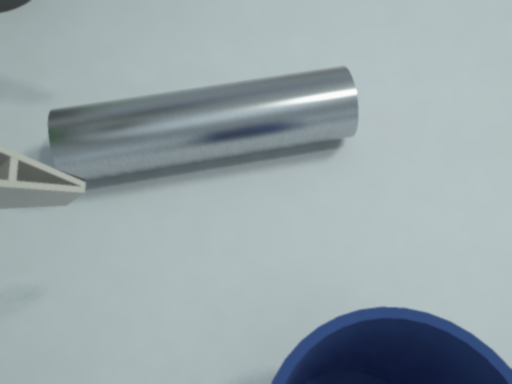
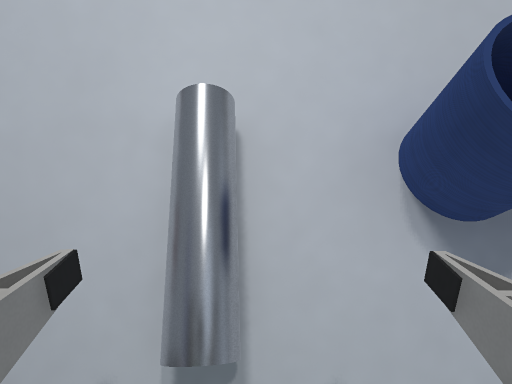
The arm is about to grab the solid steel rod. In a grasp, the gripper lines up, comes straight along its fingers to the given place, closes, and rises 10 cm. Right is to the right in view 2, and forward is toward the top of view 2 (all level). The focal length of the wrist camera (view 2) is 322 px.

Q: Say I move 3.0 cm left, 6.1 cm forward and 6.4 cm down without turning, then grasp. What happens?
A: It slips out of the fingers as they lift.
